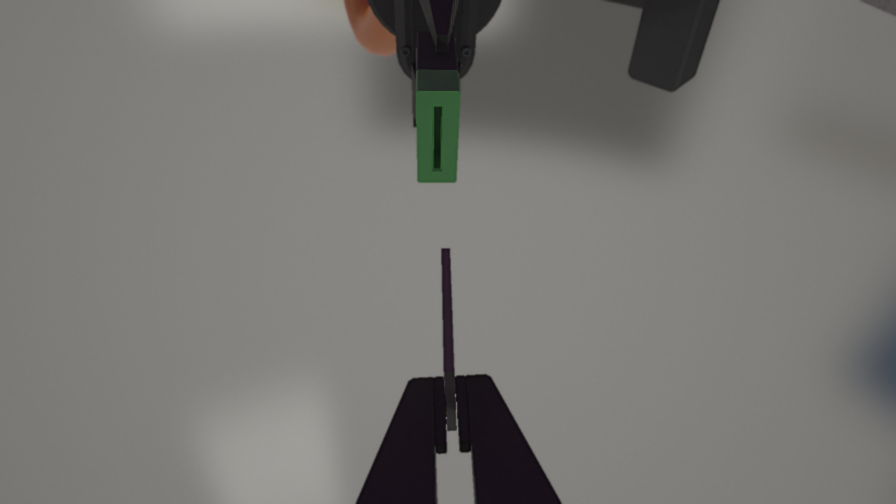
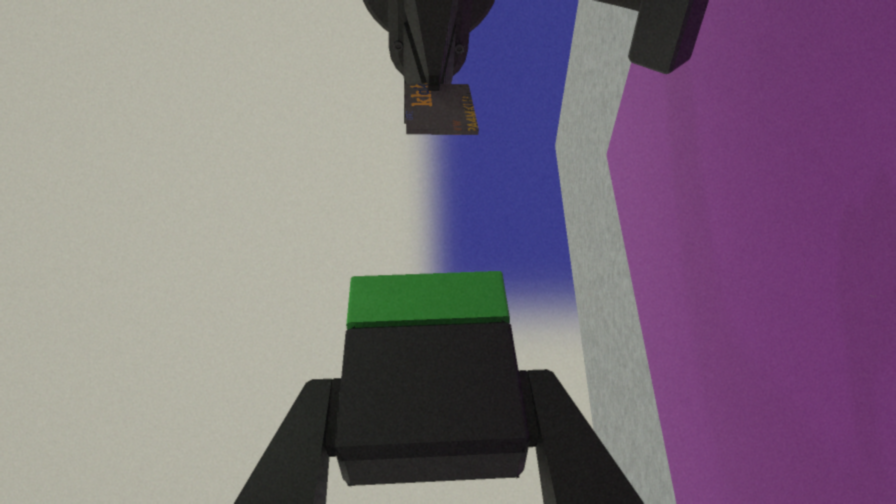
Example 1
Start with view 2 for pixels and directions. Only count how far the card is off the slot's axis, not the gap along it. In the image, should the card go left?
Yes

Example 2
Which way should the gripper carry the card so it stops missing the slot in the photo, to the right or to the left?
It should carry it to the left.

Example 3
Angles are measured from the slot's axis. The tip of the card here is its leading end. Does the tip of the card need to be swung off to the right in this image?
No.

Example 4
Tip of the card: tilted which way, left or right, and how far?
2° to the right

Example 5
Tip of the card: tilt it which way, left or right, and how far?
2° to the left
